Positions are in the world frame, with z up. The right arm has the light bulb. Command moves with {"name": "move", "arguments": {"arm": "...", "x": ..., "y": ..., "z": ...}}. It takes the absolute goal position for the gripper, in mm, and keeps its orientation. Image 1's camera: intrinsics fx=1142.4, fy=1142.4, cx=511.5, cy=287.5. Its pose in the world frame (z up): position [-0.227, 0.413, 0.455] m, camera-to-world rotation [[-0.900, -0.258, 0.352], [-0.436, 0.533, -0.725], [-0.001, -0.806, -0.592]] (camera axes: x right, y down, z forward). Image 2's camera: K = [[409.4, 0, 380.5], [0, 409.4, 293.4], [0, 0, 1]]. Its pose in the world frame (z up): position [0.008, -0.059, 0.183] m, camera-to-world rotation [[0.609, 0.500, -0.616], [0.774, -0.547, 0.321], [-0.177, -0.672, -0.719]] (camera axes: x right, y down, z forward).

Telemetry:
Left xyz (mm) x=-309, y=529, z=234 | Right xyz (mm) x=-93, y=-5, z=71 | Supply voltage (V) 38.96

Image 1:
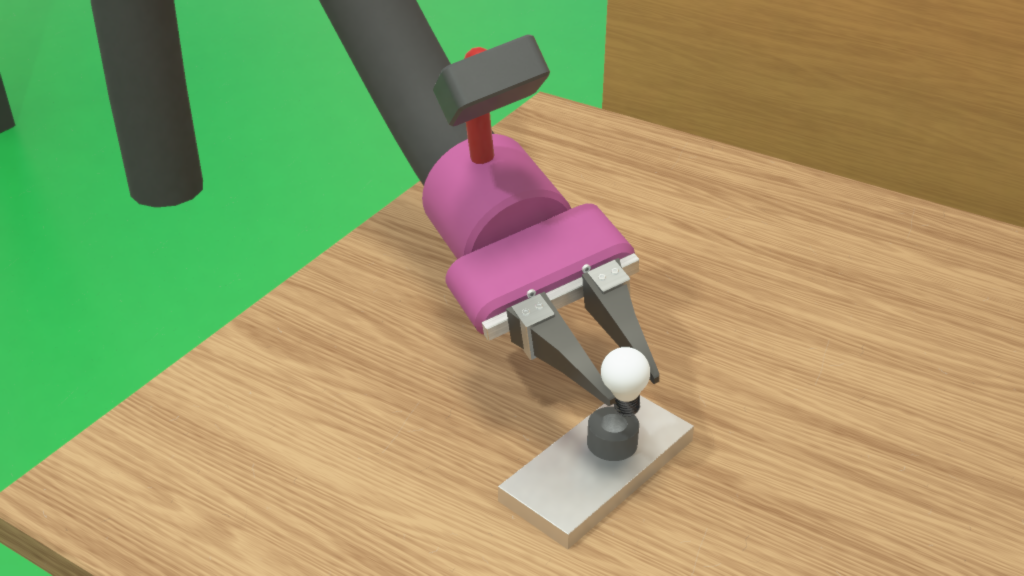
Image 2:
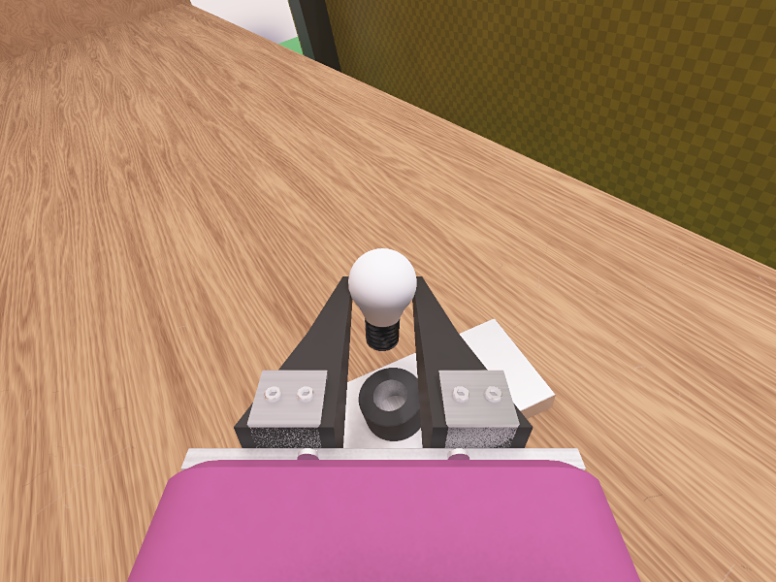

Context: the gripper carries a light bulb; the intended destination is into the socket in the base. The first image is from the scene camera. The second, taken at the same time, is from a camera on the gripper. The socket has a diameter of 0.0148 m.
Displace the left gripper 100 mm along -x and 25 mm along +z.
{"name": "move", "arguments": {"arm": "left", "x": -409, "y": 529, "z": 259}}
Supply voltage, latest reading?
38.96 V
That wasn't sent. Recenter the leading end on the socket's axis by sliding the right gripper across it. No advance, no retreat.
{"name": "move", "arguments": {"arm": "right", "x": -83, "y": -13, "z": 71}}
